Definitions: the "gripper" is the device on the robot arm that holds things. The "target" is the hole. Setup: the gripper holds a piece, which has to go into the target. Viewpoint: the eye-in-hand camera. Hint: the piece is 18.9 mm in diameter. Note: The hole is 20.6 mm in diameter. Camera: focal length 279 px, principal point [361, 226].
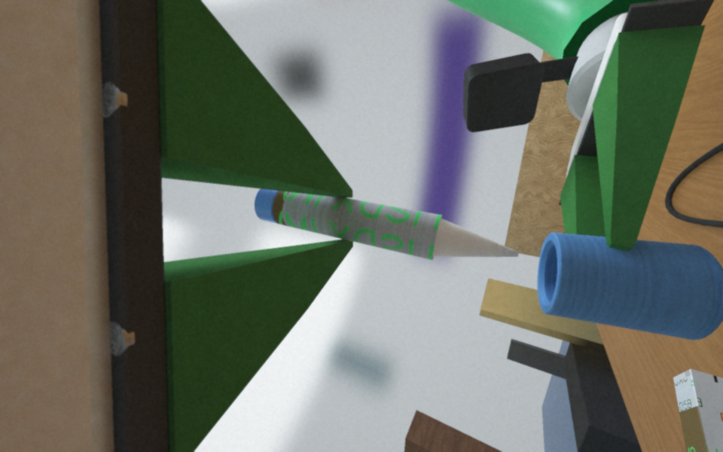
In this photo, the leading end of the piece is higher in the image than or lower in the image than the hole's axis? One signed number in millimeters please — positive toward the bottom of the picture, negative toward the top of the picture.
-5.3

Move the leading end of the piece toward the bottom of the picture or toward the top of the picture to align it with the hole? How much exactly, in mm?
Down, 5.3 mm

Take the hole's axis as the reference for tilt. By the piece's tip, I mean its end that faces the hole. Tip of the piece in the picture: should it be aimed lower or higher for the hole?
higher

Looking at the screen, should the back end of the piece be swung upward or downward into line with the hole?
downward

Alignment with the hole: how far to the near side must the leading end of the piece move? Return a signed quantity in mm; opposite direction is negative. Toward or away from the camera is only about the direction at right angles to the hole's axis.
1.6

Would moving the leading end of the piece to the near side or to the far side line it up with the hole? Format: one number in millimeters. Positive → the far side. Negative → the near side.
-1.6
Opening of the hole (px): [547, 272]
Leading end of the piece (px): [517, 254]
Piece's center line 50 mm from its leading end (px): [391, 228]
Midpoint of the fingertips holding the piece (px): [348, 218]
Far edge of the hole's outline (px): [540, 271]
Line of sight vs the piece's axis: 79°
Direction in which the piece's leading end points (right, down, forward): [0.93, 0.20, -0.32]
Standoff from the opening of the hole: 9.5 mm
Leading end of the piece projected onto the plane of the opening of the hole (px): [547, 257]
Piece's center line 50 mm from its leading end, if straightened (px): [390, 239]
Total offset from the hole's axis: 5.6 mm
